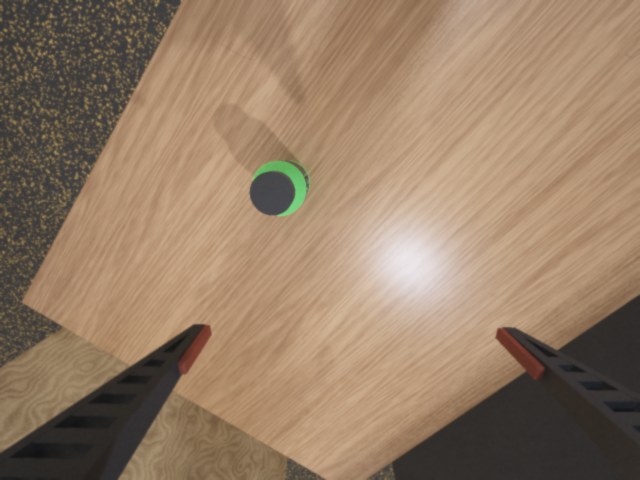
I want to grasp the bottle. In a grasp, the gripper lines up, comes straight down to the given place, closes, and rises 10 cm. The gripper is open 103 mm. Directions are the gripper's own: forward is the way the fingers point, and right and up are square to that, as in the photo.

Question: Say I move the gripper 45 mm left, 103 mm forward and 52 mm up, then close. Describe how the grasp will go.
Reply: It slips out as the fingers close.
